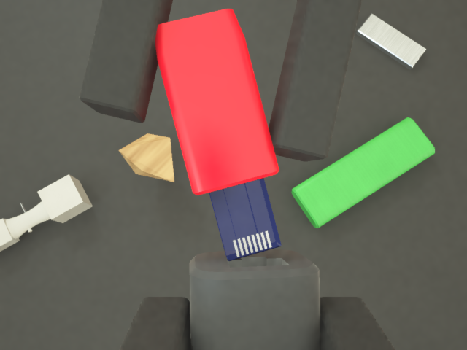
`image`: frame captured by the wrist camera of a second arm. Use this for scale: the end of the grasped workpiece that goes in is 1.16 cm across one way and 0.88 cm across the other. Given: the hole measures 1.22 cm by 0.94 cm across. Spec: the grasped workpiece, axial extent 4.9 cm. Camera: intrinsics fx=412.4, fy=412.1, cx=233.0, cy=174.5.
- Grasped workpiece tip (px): (252, 251)
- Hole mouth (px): (257, 262)
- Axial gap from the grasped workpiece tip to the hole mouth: 2 mm
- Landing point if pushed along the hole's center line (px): (253, 261)
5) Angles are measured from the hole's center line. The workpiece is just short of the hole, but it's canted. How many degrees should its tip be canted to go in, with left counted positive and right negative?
+14°
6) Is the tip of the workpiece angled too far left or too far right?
Too far right
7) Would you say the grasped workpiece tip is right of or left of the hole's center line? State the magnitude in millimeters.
Left, 1 mm
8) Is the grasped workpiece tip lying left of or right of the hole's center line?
Left
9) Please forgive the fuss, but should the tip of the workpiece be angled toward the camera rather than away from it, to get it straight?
Yes
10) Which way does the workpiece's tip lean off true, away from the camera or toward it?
Away
